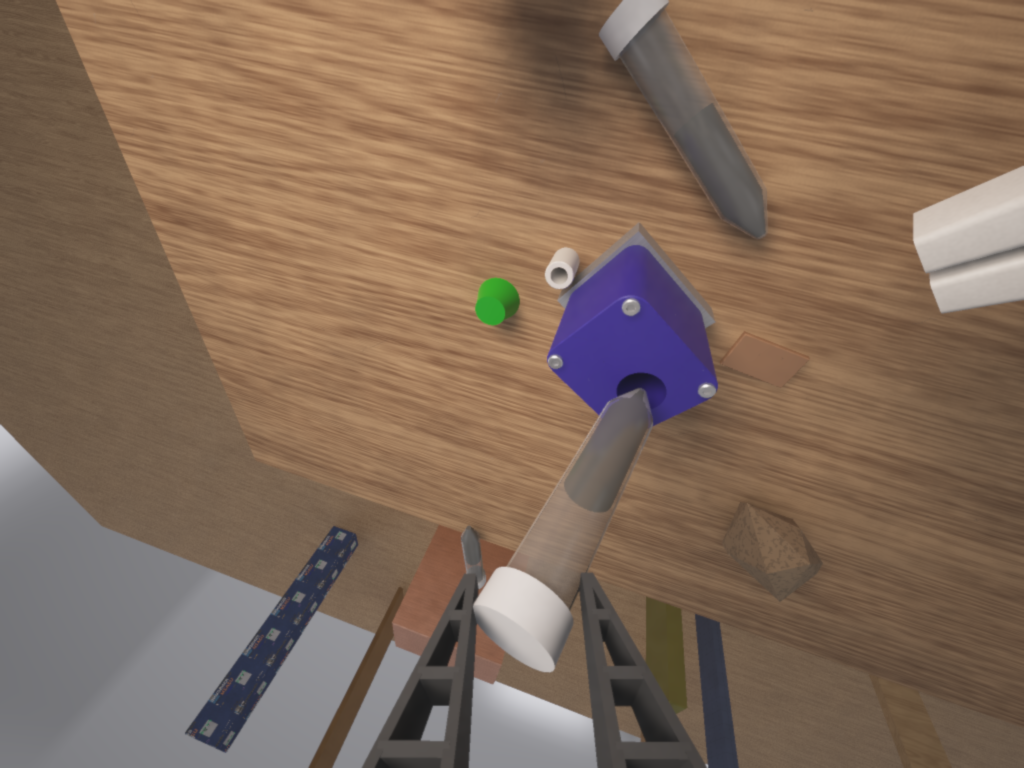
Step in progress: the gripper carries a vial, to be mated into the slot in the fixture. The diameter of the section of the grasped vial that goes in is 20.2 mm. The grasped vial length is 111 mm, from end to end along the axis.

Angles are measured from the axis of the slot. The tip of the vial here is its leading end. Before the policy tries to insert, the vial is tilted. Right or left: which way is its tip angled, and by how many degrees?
Right, 15.2 degrees
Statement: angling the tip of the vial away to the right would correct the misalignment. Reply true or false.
false
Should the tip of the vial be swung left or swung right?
It should be swung left.
